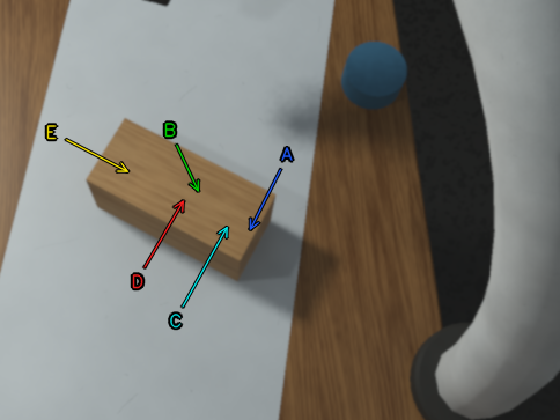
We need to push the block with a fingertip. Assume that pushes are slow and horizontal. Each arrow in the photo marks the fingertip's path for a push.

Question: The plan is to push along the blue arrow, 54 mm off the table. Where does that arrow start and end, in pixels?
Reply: From (280, 169) to (250, 228)

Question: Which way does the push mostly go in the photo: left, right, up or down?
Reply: down

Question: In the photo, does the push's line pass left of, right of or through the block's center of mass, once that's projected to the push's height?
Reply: Right of it

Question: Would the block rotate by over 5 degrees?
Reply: Yes.
